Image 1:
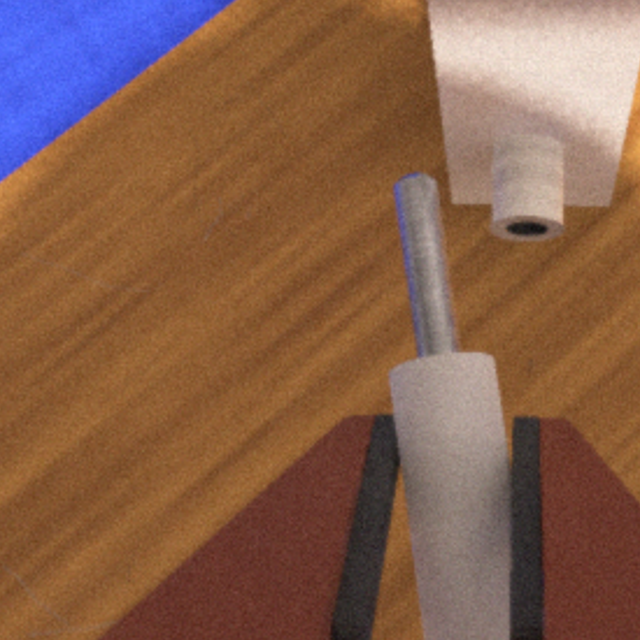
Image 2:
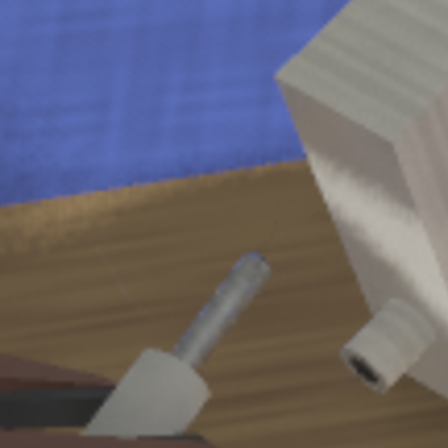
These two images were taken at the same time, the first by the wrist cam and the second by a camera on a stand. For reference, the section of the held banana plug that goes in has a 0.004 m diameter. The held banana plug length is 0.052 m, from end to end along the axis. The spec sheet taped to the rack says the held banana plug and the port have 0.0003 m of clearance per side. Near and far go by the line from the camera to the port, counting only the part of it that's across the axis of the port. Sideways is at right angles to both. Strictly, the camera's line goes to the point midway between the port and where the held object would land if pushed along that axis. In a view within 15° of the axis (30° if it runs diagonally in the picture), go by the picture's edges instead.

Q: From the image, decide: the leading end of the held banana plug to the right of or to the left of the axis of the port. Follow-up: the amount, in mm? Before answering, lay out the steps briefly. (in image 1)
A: Tip at (414, 179), port at (527, 228)
Gap along the axis ≈ 1.4 mm
Pushed straight in, it lands at (414, 165)
Its miss has a component of 113.6 px to the left
Scale that way ≈ 10.18 px/mm
Offset = 113.6 / 10.18 = 11.2 mm
So: 11.2 mm left
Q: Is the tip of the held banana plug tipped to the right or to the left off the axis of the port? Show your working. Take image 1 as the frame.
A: Tip at (414, 179)
30 mm back along its center line: (460, 500)
If it were straight, that would be at (402, 504)
The difference has a component of 58.6 px to the right
At about 11.66 px/mm, that's 58.6 / 11.66 = 5.0 mm
Its rear end leans asin(5.0 / 30) = 10° that way, so its tip points to the left
So: Left
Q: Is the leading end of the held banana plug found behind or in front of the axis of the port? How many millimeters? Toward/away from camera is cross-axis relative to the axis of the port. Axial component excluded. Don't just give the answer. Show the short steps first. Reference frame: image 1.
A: Image 1: tip at (414, 179), port at (527, 228)
Image 2: tip at (260, 261), port at (364, 370)
Let g be the gap along the axis, d the offset away from image 1's camera, and s the offset to the right in image 1
s ≈ -11.2 mm
In image 1 it looks -4.4 mm out along the axis: 0.94 g + 0.34 d + 0.01 s = -4.4
In image 2 it looks -18.2 mm across the axis (right is positive): 0.53 d + 0.85 s = -18.2
Solving: g = 1.4 mm, d = -16.4 mm
So: 16.4 mm in front
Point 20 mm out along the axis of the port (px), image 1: (524, 415)
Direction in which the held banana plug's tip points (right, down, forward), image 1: [-0.16, -0.96, 0.25]
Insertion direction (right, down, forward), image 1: [0.01, -0.97, 0.26]
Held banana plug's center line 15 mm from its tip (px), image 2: (190, 355)
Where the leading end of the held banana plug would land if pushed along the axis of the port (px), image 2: (267, 253)
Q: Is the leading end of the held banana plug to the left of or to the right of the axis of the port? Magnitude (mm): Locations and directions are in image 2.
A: 18.4 mm left
